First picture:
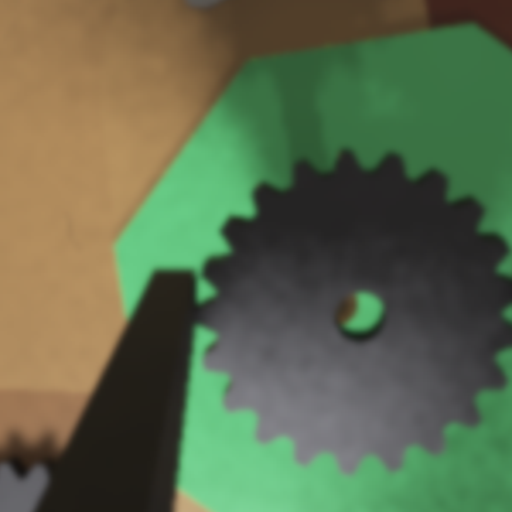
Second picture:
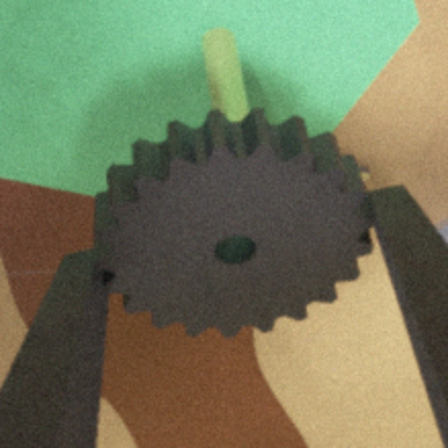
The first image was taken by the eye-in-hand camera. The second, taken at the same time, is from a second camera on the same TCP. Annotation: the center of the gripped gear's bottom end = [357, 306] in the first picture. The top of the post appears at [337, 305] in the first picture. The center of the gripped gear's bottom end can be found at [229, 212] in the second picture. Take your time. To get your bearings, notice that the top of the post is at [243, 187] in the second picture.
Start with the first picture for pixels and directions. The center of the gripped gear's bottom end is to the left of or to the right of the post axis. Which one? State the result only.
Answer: Right
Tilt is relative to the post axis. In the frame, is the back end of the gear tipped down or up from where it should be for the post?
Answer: down
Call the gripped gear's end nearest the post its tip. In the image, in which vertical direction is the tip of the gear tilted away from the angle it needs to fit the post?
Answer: Up
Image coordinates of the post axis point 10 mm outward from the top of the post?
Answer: [338, 309]
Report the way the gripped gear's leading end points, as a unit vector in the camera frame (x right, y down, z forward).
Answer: [0.01, -0.08, 1.00]
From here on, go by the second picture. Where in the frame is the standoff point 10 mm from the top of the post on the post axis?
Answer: [250, 230]
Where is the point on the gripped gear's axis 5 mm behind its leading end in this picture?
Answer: [232, 231]
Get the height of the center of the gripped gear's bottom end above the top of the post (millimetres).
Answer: 5
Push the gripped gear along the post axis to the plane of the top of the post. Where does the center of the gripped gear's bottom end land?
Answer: [226, 191]
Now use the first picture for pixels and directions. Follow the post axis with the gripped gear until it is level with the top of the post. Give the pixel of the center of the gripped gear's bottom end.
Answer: [356, 304]
